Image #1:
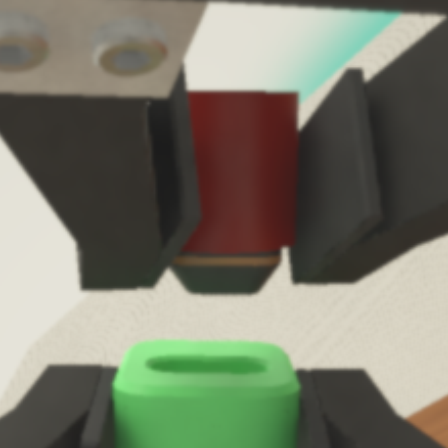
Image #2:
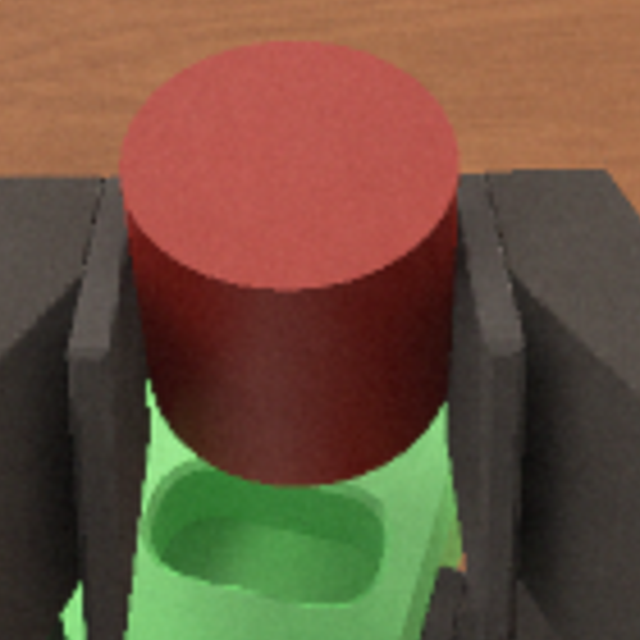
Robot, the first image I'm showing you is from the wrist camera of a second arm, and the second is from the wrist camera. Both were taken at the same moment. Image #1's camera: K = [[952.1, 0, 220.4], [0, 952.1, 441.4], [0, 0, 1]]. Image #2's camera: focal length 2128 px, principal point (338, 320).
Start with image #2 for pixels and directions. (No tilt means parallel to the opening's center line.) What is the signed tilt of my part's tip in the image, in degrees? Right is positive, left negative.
2°
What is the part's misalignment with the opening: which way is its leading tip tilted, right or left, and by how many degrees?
Right, 2 degrees
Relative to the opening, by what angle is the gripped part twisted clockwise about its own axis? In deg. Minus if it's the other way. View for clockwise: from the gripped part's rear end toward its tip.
+3
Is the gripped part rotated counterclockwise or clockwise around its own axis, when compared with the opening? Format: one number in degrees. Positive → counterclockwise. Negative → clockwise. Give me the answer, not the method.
-3
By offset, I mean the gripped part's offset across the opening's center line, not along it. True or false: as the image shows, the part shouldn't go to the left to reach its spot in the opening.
False
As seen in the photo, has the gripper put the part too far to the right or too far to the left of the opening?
It has put it too far to the right.
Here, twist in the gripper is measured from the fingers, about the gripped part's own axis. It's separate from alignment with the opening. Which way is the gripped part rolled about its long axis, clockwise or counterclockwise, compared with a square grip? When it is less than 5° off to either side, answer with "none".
clockwise
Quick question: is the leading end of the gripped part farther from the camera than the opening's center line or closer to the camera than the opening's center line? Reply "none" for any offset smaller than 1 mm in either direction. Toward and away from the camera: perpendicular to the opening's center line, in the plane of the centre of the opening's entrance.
farther
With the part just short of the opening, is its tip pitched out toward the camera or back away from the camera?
Back away from the camera
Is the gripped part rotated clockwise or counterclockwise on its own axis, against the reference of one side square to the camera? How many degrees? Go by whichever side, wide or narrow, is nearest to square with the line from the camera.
clockwise, 21°
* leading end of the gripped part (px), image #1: (223, 291)
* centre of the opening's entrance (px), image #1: (208, 364)
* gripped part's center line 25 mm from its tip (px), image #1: (223, 116)
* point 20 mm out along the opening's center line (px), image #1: (210, 230)
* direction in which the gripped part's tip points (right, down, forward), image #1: [0.00, 0.94, 0.34]
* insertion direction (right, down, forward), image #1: [-0.02, 0.95, 0.31]
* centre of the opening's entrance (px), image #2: (268, 530)
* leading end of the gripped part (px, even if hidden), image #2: (303, 423)
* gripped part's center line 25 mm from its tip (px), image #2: (291, 196)
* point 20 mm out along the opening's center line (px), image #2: (262, 367)
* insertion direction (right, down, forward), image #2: [-0.01, 0.64, 0.77]
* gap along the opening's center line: 10.7 mm
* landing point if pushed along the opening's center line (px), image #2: (304, 506)
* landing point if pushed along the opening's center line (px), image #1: (221, 360)
